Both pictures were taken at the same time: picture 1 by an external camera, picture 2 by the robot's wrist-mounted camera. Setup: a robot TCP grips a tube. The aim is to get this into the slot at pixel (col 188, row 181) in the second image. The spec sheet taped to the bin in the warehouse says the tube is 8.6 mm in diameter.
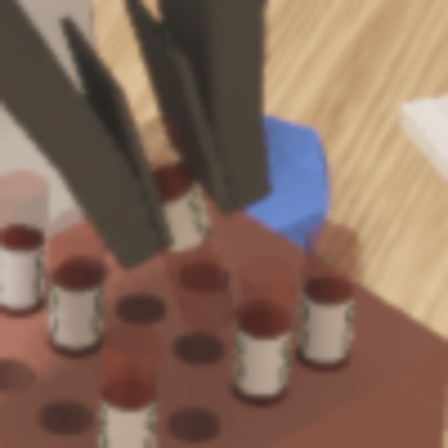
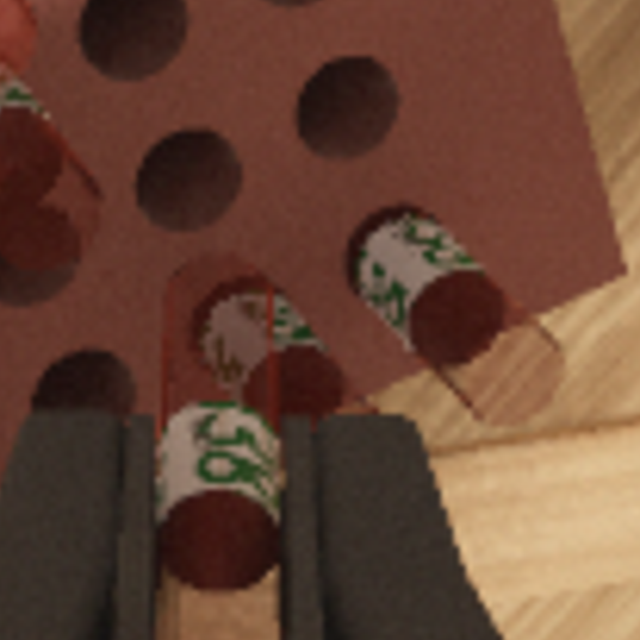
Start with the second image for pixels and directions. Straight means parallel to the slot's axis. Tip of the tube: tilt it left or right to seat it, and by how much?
Left by 18.8°

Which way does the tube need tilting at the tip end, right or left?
Left

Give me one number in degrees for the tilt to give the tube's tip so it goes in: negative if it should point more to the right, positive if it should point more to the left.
+18.8°

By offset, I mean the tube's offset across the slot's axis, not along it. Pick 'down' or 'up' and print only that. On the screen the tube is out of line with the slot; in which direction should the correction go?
up

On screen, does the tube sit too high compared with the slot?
No

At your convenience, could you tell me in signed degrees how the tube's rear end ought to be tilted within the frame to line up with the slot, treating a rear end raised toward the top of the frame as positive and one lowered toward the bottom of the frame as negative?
+6.5°

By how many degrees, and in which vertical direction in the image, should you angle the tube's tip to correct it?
6.5° down
